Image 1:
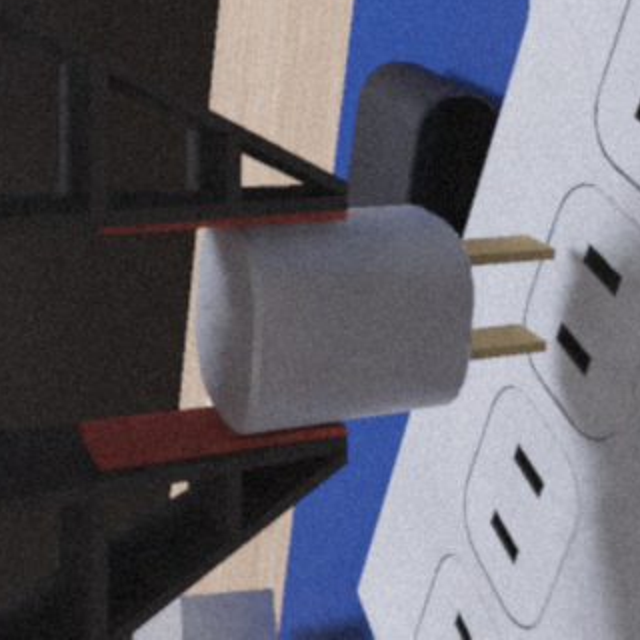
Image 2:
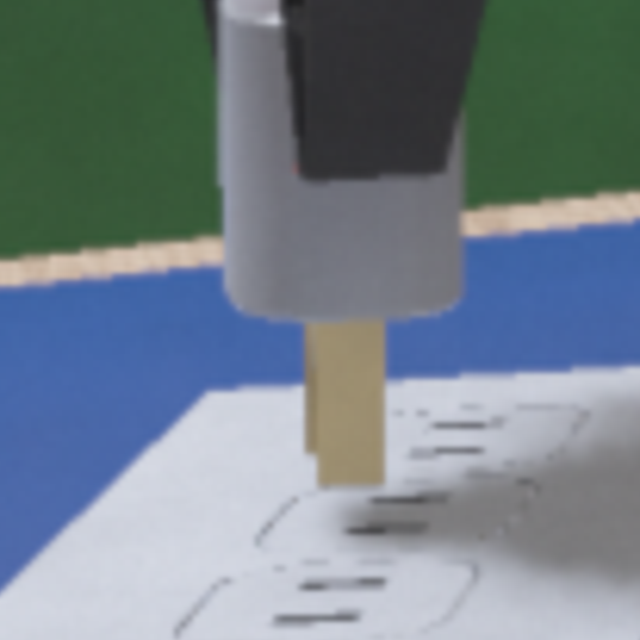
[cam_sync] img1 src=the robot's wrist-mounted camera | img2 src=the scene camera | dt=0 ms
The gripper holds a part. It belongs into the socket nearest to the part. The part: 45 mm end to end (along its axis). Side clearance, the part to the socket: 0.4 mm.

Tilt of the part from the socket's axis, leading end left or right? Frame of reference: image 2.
Left
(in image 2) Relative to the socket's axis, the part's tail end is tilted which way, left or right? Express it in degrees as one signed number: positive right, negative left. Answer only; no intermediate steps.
5
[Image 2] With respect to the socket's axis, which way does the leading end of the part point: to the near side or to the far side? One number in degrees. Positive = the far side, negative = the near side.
3
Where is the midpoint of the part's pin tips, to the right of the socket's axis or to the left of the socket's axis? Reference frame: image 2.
Left
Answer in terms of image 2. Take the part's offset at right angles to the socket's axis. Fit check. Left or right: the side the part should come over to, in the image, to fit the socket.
Right
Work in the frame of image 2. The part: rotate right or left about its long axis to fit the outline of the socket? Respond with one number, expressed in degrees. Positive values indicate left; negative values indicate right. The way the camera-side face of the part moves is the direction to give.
16
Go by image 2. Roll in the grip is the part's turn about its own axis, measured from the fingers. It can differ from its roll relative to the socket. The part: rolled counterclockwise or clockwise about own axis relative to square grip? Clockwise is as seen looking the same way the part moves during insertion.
Clockwise
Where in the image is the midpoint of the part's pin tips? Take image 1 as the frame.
x=538, y=292
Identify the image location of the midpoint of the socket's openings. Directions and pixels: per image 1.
x=587, y=309
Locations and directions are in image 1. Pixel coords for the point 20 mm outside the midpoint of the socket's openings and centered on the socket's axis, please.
x=451, y=310
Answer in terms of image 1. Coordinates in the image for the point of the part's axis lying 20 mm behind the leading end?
x=407, y=304
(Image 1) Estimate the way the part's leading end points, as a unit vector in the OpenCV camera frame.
[0.93, 0.00, 0.37]
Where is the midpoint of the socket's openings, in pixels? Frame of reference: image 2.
x=397, y=514
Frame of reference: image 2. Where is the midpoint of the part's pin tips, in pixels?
x=344, y=470
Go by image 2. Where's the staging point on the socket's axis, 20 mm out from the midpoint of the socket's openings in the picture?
x=378, y=306
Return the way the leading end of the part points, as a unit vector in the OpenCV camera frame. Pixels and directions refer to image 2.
[0.02, 0.96, 0.28]
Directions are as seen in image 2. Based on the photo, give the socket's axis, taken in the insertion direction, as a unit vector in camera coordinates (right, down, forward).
[0.10, 0.97, 0.24]
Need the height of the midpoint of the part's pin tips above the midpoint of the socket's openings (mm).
4.6
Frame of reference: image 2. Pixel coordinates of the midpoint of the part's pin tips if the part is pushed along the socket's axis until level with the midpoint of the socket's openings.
x=348, y=517
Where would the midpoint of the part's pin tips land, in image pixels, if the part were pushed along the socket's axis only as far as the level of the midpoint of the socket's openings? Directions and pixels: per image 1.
x=567, y=292
